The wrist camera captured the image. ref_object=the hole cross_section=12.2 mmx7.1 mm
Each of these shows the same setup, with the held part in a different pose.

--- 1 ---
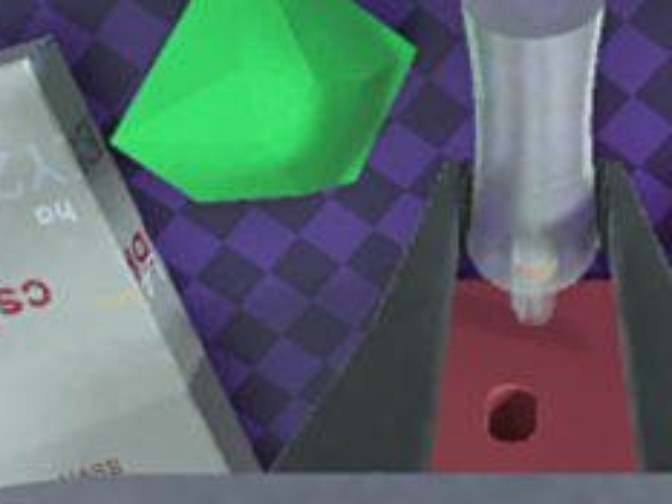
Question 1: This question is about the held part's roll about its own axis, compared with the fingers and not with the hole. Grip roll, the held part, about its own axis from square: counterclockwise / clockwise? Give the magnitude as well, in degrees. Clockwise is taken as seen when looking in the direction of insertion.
1° clockwise
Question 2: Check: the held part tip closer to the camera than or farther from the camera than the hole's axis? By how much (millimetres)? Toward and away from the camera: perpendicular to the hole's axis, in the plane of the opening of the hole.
0.2 mm farther
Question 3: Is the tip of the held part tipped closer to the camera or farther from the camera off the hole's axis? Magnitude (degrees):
2° farther
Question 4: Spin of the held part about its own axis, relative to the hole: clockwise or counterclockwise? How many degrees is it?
1° clockwise
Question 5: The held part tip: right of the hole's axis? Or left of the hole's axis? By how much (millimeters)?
3.2 mm right

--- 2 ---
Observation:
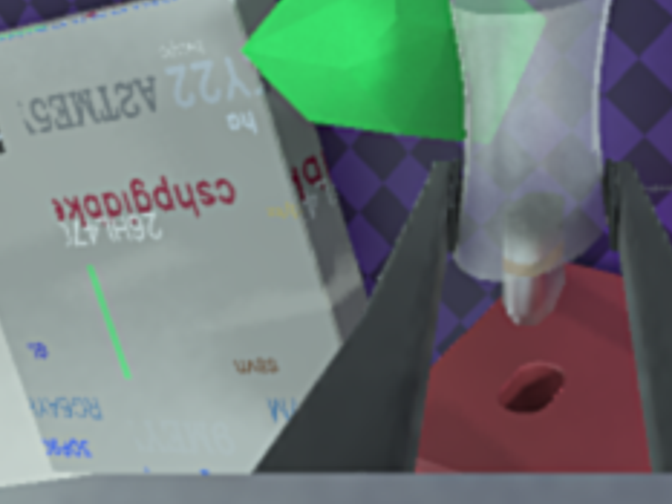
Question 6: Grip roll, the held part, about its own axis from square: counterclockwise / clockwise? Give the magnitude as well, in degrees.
26° clockwise
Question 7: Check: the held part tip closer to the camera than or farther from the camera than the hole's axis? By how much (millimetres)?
0.3 mm farther
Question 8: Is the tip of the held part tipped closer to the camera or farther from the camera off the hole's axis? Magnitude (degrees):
0°
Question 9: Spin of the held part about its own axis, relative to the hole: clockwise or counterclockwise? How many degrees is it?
0°
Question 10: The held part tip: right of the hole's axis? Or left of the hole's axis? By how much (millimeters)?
0.1 mm right
